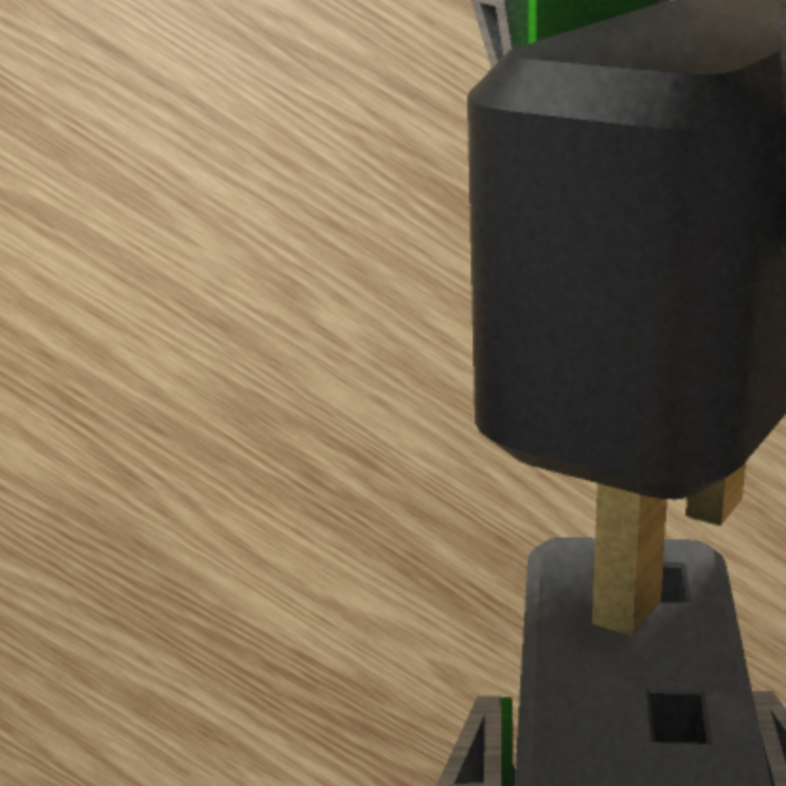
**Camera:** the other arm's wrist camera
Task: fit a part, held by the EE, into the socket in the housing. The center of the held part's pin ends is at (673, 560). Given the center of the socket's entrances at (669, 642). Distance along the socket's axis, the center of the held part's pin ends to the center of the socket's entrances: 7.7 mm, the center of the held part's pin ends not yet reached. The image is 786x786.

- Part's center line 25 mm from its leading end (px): (690, 324)
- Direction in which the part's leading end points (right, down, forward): [0.01, 0.87, 0.50]
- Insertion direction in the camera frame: [0.01, 0.87, 0.50]
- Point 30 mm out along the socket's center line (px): (690, 366)
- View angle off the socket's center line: 54°
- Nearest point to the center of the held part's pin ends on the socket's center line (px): (674, 579)
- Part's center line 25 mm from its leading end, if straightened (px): (690, 324)
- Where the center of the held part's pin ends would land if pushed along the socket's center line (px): (668, 623)
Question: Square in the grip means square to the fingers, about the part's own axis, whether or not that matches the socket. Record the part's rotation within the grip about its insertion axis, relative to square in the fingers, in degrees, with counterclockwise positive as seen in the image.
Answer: +29°
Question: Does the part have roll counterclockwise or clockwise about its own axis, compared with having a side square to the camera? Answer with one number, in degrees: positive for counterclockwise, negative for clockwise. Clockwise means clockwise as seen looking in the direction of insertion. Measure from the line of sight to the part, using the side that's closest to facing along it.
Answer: -21
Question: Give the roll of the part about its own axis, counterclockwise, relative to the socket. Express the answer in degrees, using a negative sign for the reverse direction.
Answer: -27
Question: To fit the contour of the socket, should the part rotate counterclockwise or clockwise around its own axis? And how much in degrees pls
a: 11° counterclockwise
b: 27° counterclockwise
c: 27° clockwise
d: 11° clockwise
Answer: b
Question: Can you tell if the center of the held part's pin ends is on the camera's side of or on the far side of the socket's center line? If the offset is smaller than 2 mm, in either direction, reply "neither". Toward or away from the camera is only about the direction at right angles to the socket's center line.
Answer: Far side
